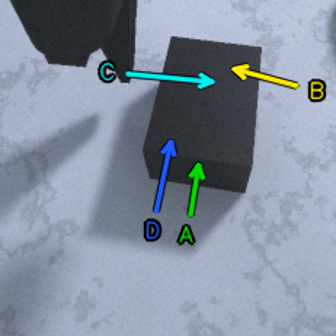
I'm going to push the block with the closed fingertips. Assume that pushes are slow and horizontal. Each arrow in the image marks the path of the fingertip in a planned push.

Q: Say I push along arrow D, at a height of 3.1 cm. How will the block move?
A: It slides, and turns clockwise by about 10° (seen from above).
